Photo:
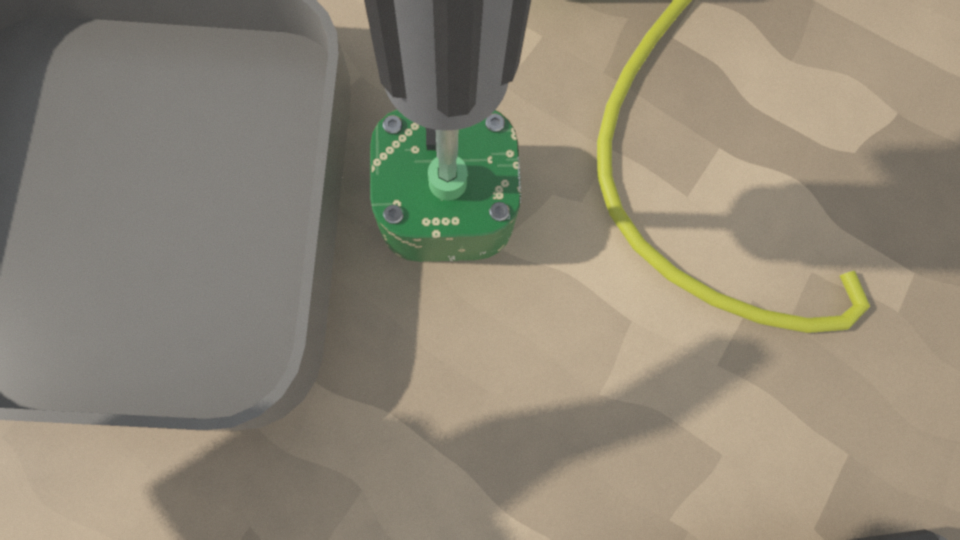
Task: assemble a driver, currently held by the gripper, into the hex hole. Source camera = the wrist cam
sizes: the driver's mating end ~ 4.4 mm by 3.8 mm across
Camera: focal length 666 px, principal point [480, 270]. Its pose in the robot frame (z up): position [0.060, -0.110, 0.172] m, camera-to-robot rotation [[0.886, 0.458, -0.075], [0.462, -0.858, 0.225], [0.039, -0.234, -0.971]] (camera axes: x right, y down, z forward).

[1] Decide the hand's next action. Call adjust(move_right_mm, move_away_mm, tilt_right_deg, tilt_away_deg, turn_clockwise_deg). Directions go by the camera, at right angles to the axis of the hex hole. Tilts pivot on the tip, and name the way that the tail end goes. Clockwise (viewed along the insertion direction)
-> adjust(0.0, 0.1, 0, 0, 0)
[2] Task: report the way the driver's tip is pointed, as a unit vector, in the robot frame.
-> [0.00, 0.00, -1.00]
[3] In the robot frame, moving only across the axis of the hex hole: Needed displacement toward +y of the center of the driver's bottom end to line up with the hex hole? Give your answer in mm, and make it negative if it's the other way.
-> 0.1
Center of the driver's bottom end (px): [447, 172]
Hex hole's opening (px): [447, 172]
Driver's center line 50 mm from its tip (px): [446, 50]
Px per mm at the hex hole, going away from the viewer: 4.1
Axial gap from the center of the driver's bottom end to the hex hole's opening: 0.2 mm
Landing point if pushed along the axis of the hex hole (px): [447, 172]
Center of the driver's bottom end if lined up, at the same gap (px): [447, 172]
